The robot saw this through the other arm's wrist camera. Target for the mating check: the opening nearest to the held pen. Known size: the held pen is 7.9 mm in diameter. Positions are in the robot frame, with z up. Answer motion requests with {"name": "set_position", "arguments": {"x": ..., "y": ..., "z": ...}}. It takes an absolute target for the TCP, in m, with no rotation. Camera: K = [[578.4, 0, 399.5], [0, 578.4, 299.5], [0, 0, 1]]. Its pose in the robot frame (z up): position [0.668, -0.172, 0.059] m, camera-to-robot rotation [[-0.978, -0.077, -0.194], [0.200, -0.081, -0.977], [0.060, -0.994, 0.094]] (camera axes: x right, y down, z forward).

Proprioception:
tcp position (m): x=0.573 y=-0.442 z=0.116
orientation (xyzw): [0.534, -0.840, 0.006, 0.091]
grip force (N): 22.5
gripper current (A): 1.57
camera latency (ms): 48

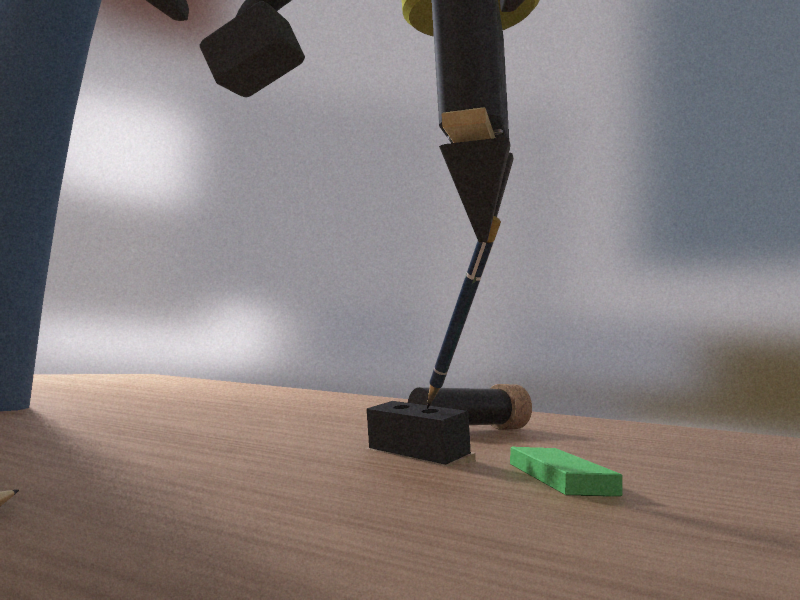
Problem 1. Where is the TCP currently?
x=0.573 y=-0.442 z=0.116
